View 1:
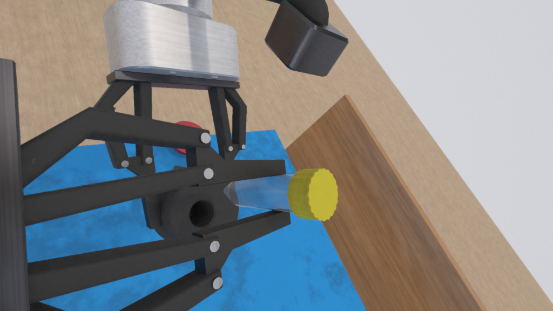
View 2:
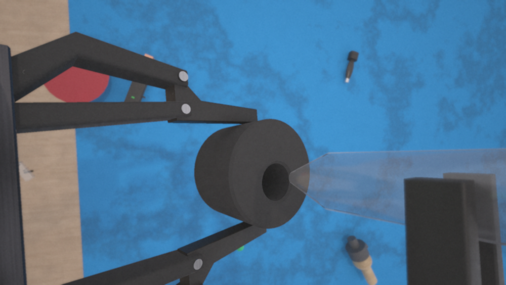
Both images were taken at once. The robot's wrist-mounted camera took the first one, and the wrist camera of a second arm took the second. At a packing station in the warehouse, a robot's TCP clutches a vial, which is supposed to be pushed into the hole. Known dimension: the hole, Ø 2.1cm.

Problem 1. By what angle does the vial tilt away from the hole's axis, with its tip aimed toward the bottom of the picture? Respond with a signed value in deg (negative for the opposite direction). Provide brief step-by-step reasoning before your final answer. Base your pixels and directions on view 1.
Tip at (226, 190)
50 mm back along its center line: (275, 192)
If it were straight, that would be at (275, 191)
The difference has a component of 1.1 px toward the bottom of the picture
At about 1.73 px/mm, that's 1.1 / 1.73 = 0.6 mm
Its tail end leans asin(0.6 / 50) = 1° that way, so its tip points toward the top of the picture
Final answer: -1
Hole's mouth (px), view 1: (203, 213)
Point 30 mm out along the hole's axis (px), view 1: (224, 216)
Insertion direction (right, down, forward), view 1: [-0.71, 0.09, 0.70]
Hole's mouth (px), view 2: (277, 182)
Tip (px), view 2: (292, 177)
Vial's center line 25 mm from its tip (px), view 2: (349, 182)
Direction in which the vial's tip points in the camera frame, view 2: [-0.62, 0.06, 0.78]
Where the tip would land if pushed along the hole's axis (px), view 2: (253, 174)
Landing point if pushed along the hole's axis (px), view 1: (207, 190)
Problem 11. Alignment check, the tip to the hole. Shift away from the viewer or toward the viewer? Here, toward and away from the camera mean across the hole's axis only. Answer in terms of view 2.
Away
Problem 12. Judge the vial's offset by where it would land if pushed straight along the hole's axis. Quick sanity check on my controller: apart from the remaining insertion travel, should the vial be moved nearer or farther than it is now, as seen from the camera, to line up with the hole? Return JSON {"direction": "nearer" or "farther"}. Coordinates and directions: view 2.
{"direction": "farther"}
